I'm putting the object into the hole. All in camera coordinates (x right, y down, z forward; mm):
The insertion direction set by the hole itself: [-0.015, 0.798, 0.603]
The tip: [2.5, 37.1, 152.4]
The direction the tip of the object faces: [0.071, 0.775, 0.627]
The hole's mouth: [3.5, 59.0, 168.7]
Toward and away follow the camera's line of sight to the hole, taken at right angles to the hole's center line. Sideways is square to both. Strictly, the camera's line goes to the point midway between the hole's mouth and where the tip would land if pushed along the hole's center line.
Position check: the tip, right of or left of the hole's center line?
Left
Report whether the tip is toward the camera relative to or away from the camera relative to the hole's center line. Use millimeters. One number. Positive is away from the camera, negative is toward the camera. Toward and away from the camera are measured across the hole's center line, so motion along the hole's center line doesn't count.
0
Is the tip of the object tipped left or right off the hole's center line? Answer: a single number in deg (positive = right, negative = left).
5
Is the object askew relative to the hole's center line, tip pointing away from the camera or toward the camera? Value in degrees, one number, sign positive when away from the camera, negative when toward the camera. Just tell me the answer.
2
